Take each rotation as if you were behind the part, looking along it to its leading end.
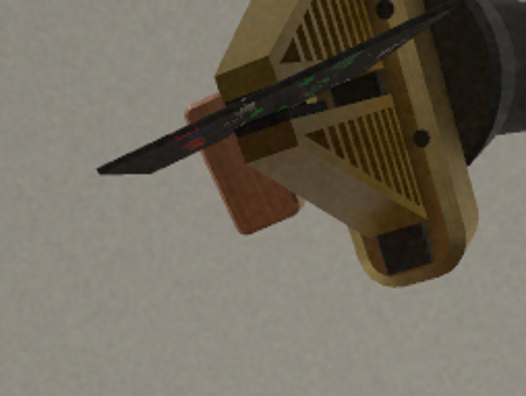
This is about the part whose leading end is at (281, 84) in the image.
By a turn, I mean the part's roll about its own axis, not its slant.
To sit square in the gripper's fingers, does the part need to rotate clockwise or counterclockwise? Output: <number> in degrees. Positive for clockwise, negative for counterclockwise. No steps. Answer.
-6
